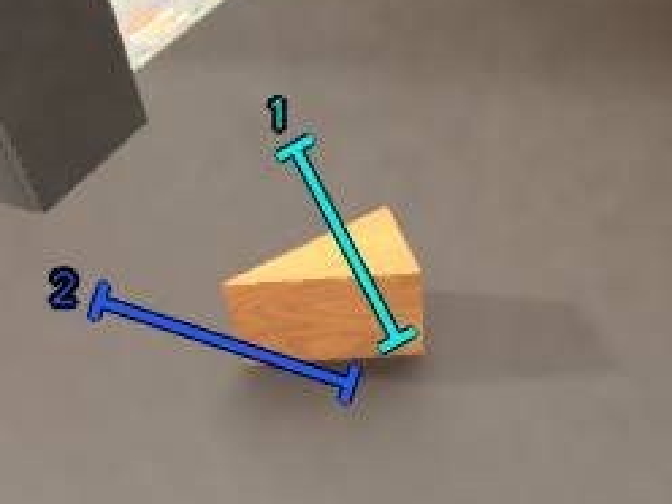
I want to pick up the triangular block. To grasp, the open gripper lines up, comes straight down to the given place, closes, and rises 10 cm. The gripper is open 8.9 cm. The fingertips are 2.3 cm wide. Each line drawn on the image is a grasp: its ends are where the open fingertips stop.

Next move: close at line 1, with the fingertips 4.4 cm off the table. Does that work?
No
